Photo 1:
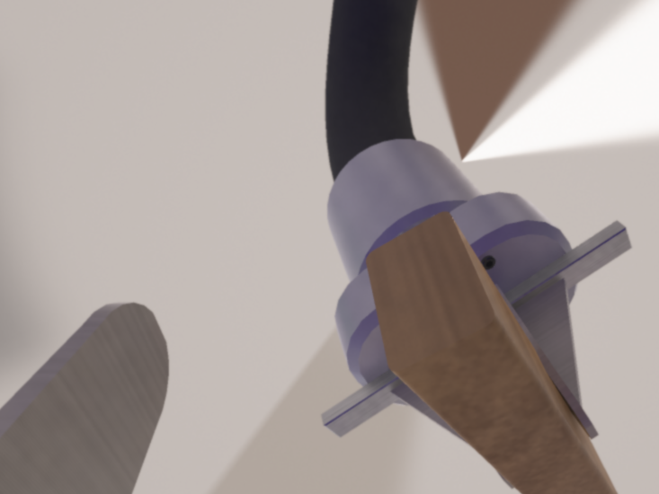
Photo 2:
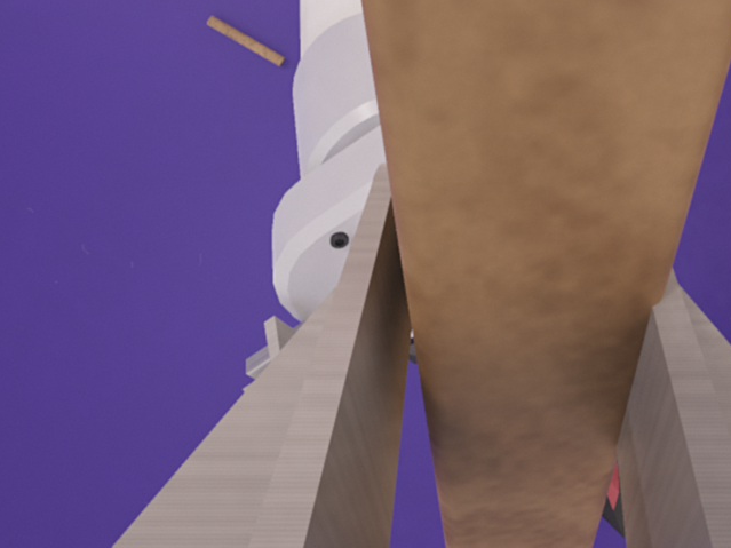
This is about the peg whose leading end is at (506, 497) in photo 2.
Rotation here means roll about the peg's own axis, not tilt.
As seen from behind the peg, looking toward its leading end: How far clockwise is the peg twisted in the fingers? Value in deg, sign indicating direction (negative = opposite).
-8
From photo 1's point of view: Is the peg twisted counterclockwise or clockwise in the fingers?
Clockwise
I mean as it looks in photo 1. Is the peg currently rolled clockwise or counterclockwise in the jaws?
Clockwise
